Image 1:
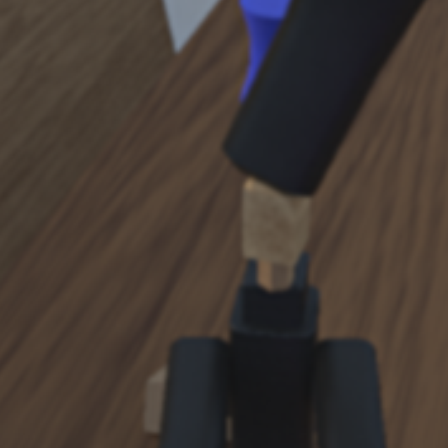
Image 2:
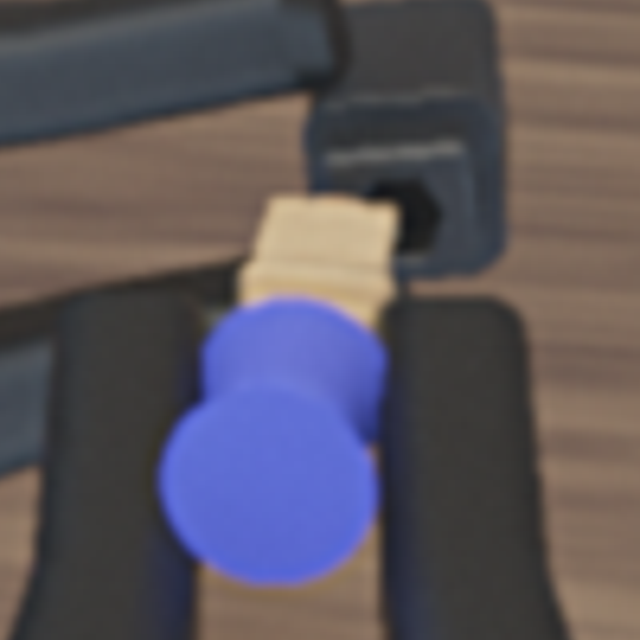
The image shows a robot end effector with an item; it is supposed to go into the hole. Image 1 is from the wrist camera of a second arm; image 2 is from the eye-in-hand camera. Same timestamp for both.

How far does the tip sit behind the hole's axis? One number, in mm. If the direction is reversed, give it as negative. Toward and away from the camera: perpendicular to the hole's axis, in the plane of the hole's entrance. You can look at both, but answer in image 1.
-3.6

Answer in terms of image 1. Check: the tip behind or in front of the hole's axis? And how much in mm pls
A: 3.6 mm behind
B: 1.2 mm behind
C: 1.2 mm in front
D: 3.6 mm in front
D

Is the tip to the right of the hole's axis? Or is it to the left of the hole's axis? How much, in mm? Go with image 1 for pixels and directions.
0.0 mm

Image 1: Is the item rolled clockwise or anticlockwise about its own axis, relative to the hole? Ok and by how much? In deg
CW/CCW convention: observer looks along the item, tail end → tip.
10° clockwise

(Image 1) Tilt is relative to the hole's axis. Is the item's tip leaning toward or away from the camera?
It's leaning away from the camera.

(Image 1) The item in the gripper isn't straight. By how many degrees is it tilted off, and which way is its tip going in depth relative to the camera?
2°, tip away from the camera
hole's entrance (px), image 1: x=276, y=265
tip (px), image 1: x=275, y=281
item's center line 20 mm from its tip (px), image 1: x=278, y=136
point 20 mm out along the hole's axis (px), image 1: x=278, y=121
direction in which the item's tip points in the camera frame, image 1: [-0.01, 0.92, 0.38]
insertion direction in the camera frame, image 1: [-0.01, 0.93, 0.36]
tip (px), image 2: x=337, y=231
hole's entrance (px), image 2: x=400, y=218
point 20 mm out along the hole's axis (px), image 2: x=387, y=336
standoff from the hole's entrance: 0.2 mm
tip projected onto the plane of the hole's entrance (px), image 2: x=337, y=230
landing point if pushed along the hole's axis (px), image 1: x=275, y=282
